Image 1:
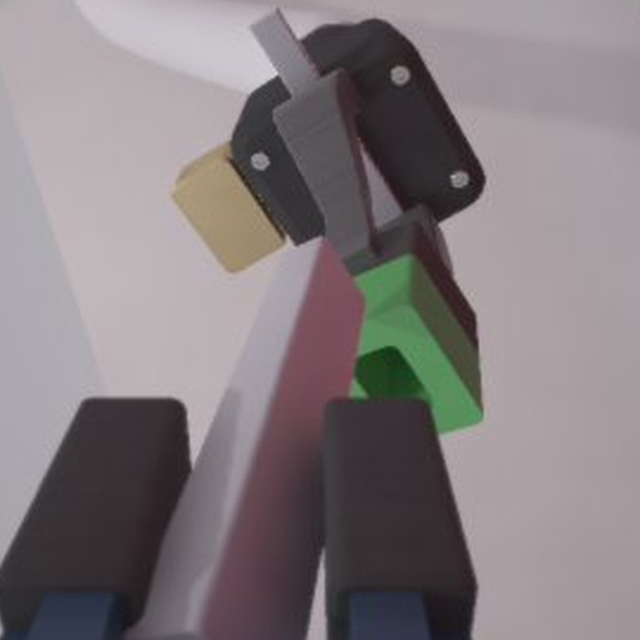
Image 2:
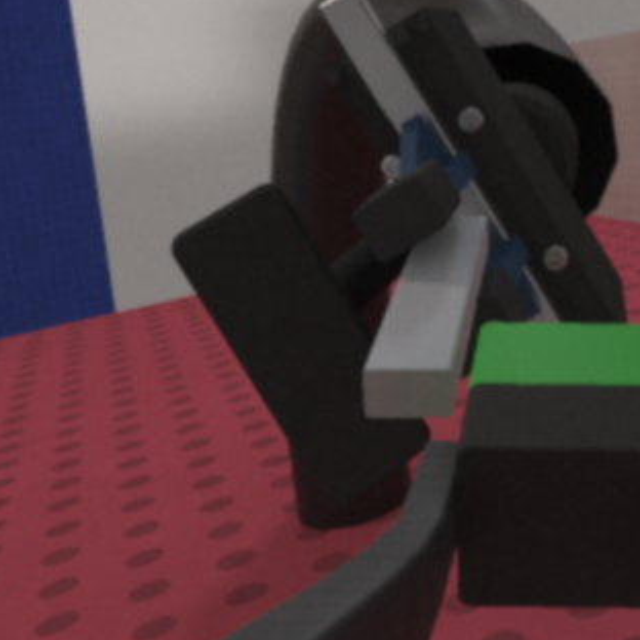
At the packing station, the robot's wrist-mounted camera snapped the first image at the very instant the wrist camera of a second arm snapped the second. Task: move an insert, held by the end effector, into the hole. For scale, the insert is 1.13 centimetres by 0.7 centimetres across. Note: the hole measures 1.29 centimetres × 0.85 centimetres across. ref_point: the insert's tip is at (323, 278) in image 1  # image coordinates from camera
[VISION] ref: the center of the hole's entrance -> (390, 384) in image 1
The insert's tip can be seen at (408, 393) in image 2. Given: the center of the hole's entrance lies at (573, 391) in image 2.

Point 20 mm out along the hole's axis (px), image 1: (378, 503)
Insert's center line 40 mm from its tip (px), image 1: (239, 571)
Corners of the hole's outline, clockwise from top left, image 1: (342, 362), (394, 342), (438, 406), (386, 423)
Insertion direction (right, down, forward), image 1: [0.18, -0.47, 0.86]
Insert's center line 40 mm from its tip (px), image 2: (449, 254)
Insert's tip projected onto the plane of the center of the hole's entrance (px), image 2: (404, 405)
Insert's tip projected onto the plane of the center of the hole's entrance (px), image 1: (326, 268)

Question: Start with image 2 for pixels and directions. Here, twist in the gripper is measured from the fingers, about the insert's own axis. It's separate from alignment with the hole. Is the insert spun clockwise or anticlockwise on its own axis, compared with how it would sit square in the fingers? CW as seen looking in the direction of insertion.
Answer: Anticlockwise

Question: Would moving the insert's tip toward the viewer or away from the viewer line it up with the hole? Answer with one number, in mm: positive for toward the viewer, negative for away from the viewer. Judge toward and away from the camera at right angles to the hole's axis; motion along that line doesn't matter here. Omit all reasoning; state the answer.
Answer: 5

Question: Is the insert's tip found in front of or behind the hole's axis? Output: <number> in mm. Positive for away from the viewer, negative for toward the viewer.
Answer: 5

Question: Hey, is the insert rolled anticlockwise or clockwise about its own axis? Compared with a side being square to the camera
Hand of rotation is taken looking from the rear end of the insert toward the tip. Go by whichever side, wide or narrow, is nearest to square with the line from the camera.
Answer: Clockwise
